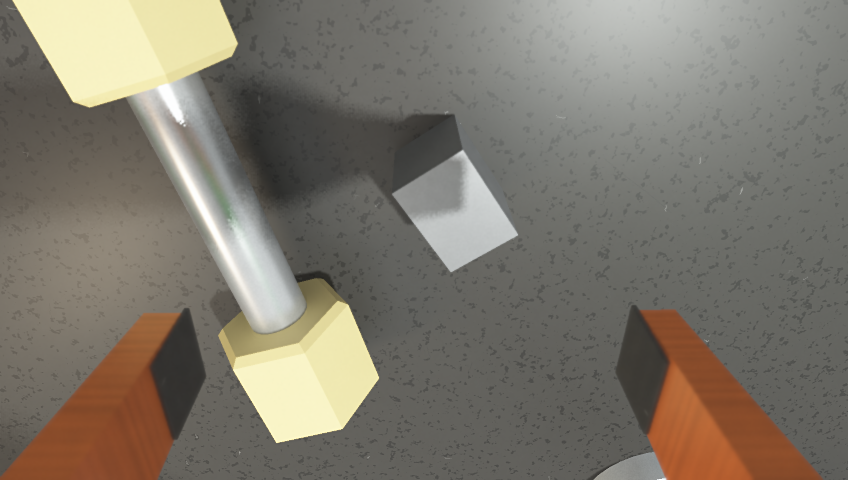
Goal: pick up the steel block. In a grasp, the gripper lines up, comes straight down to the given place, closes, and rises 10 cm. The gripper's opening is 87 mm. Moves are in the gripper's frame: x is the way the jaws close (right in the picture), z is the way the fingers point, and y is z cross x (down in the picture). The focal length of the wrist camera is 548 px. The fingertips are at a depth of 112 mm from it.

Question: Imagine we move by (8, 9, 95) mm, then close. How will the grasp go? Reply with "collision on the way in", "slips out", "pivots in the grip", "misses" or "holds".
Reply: holds
